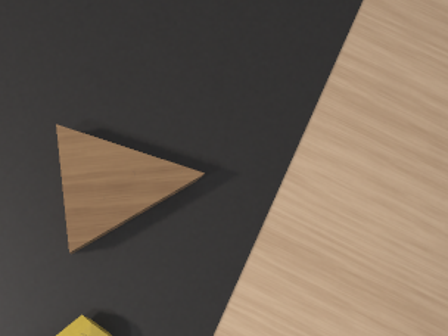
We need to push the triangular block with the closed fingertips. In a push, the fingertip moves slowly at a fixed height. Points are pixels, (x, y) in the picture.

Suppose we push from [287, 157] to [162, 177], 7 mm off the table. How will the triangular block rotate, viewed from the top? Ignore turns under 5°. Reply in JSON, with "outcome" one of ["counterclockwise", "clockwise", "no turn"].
{"outcome": "no turn"}
